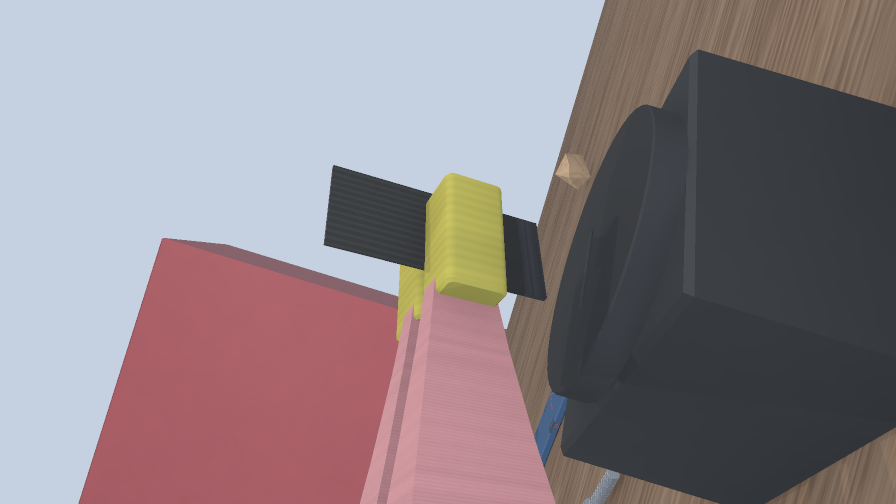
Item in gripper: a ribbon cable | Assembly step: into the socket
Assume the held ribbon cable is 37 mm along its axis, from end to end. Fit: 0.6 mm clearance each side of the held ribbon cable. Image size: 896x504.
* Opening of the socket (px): [587, 264]
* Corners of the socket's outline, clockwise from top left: [594, 224], [583, 300], [579, 307], [590, 232]
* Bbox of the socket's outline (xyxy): [579, 224, 594, 307]
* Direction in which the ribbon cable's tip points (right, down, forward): [0.91, 0.24, 0.34]
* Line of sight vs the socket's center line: 80°
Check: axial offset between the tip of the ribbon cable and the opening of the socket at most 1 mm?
No
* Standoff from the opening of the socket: 8.5 mm
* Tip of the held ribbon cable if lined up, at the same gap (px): [540, 250]
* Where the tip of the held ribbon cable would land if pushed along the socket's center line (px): [587, 275]
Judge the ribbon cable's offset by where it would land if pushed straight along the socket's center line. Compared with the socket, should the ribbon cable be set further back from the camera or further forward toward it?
Further back
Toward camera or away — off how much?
3.5 mm toward the camera.
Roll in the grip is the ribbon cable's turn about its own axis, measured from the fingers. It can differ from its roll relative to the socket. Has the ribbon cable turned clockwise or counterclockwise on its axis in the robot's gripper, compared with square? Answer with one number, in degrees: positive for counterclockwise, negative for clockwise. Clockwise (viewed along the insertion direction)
4
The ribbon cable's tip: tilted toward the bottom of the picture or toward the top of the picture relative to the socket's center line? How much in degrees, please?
Up, 1°
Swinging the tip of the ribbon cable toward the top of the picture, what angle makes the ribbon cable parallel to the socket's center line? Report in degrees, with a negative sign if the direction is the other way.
-1
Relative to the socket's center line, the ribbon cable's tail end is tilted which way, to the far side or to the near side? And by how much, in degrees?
Near side, 21°
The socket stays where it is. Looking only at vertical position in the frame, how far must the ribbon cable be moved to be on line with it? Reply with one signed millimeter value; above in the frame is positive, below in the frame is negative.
+1.7 mm
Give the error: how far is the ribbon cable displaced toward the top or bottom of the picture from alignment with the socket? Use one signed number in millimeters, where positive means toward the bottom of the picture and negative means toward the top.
+1.7 mm
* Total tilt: 21°
